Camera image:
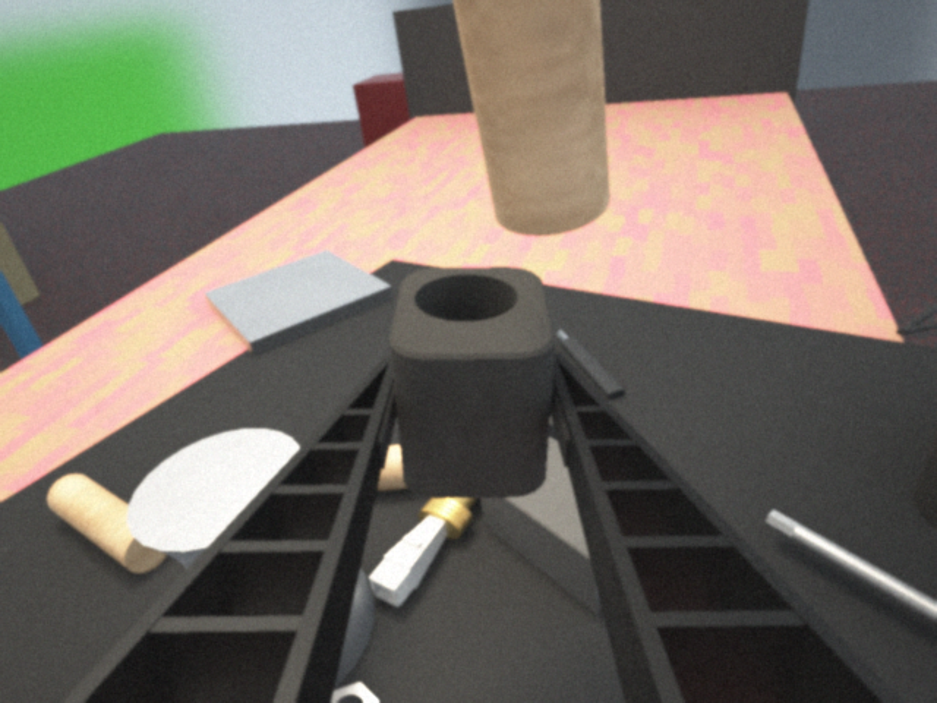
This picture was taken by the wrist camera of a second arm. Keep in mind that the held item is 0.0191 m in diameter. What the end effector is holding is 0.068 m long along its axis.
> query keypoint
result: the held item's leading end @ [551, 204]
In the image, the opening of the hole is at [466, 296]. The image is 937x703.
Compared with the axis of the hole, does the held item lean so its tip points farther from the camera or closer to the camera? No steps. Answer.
Farther

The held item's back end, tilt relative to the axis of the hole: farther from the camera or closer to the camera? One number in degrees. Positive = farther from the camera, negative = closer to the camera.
-10

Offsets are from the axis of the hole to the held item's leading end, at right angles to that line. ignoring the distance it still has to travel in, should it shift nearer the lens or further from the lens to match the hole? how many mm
further from the lens, 12.2 mm

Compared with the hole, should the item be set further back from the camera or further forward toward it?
Further back
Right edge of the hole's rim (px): [517, 297]
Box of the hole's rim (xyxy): [414, 274, 517, 321]
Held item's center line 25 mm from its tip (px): [531, 45]
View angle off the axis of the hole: 63 degrees

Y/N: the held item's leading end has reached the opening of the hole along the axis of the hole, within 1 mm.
No
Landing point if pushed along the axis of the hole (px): [544, 327]
